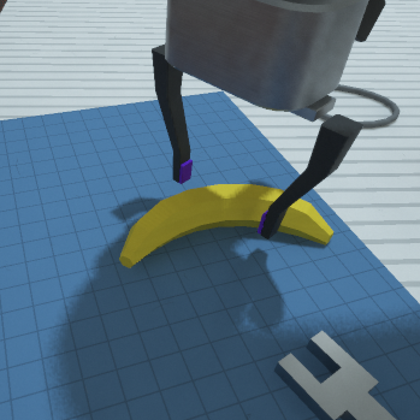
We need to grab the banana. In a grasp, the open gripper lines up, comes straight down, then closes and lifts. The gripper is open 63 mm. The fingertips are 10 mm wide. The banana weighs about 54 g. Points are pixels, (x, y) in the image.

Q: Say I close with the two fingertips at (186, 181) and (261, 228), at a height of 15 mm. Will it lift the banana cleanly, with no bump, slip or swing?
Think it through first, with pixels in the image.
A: Way in: clear.
The fingers overlap it by 10 mm from their tips.
They meet a corner or a slope.
That's too steep for friction to hold.
Answer: No.
